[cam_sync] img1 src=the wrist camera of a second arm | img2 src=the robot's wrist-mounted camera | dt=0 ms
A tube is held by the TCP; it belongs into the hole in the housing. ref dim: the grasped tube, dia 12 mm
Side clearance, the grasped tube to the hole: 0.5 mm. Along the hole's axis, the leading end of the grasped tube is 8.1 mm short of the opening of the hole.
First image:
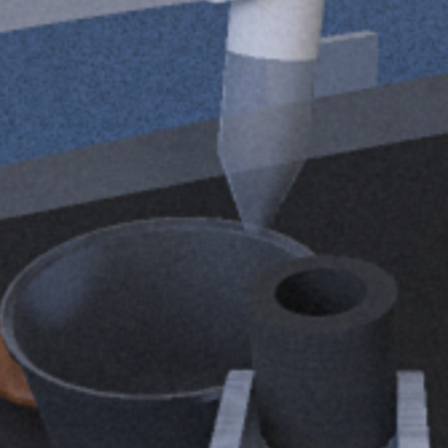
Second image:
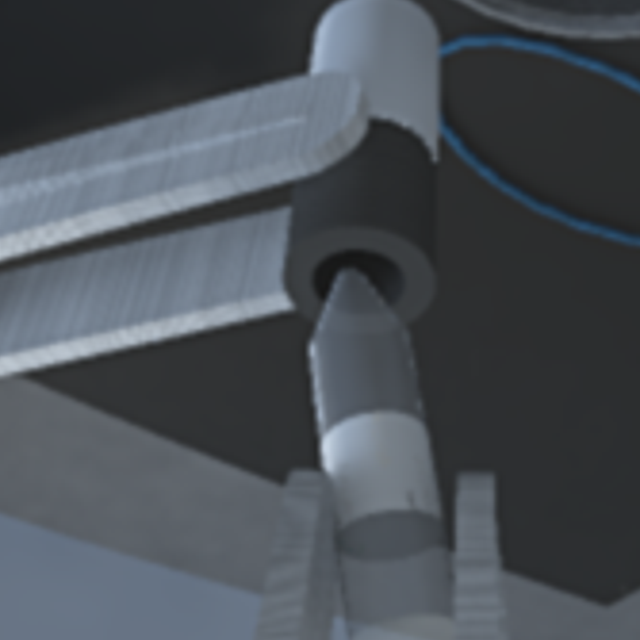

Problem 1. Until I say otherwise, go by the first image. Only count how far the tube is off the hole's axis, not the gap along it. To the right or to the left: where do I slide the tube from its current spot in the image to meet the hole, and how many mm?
To the right, 8.4 mm

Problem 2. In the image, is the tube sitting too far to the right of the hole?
No

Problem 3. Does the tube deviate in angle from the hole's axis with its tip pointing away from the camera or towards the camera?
towards

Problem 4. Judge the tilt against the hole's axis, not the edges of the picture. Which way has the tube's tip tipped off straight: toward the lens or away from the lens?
Toward the lens, by 6°.

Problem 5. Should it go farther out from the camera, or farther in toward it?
Farther in toward the camera, 4.4 mm.

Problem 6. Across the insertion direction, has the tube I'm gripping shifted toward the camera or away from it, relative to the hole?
It has shifted away from the camera.

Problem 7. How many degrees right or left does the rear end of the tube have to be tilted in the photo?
9° left.

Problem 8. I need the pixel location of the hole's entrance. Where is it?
(321, 291)

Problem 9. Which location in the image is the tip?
(255, 229)

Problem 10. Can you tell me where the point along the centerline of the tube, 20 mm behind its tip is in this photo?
(268, 86)

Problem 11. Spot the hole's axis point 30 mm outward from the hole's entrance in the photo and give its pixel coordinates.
(311, 81)

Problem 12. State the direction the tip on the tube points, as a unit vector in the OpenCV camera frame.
[-0.13, 0.95, 0.29]

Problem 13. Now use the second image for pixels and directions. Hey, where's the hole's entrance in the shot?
(358, 283)

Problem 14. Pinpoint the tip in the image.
(349, 276)

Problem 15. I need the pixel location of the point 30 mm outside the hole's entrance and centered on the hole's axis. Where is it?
(346, 463)

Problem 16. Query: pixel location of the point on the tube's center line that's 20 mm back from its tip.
(369, 408)

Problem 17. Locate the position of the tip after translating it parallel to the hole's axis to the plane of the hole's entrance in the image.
(353, 232)

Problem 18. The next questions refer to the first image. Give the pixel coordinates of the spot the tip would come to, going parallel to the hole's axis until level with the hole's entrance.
(259, 279)

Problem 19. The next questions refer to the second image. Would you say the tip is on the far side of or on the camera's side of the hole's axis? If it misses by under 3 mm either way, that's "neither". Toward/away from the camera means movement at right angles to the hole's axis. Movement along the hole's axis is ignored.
camera's side

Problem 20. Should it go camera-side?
No.

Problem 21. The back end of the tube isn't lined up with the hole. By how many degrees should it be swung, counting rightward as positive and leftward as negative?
-10°

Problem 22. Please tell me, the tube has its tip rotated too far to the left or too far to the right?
Too far to the left.
